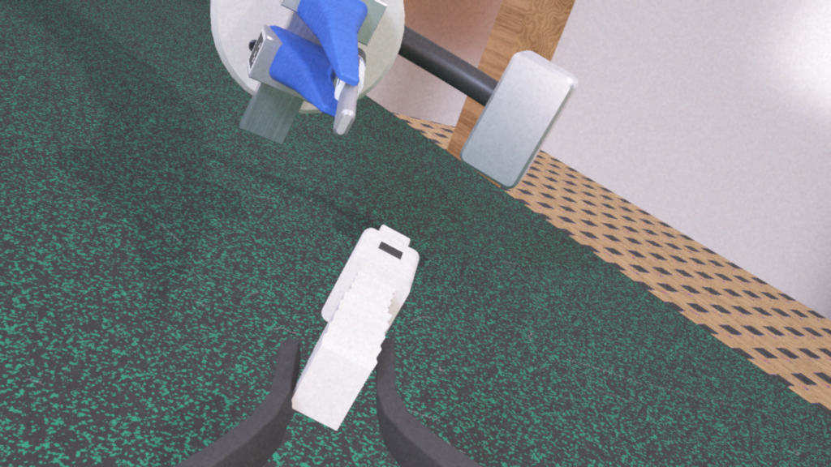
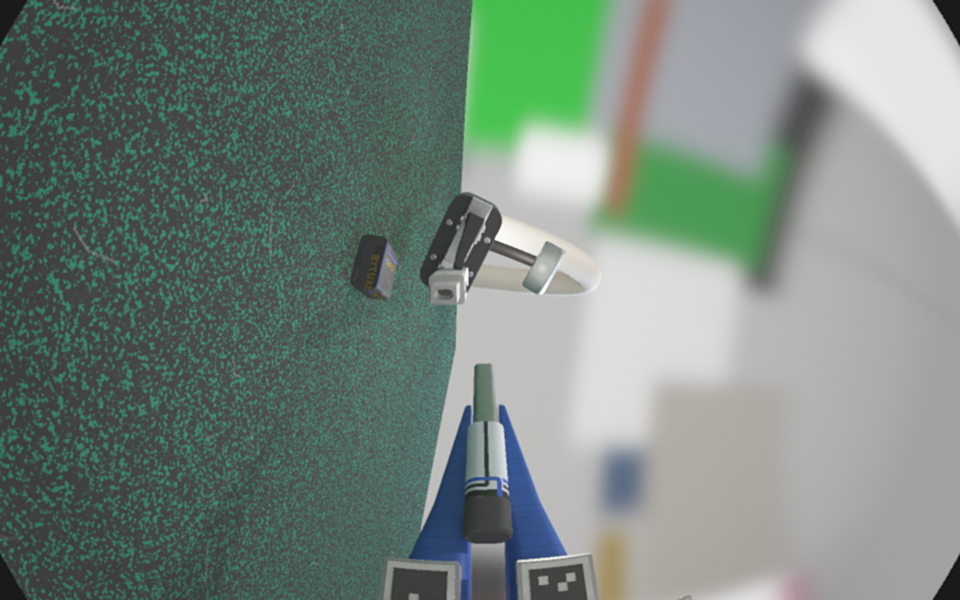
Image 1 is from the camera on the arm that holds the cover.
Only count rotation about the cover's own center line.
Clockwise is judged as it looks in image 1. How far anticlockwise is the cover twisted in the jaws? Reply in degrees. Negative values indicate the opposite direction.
-27

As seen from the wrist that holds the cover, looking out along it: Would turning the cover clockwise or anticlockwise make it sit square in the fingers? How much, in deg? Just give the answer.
Anticlockwise, 27°
